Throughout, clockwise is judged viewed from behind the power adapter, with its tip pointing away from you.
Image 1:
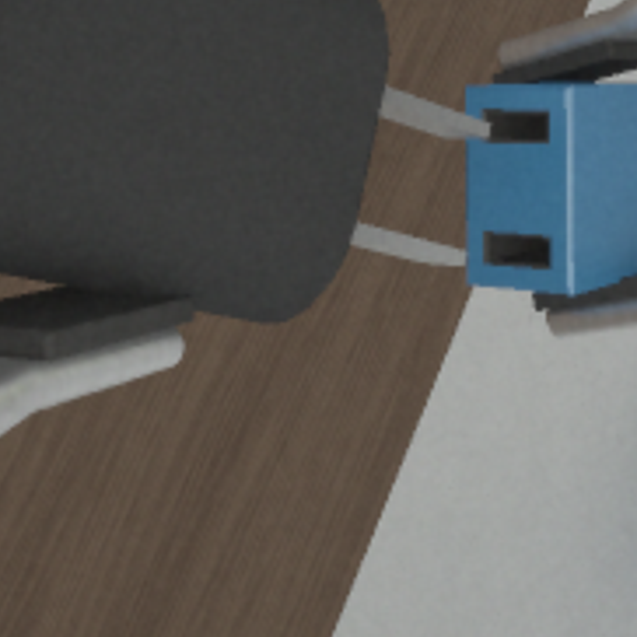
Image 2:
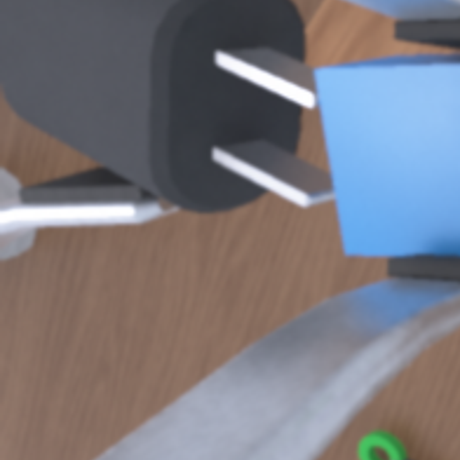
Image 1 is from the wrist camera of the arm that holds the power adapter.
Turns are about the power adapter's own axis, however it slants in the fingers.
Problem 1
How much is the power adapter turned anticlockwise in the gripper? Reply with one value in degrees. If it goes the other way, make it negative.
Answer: 2
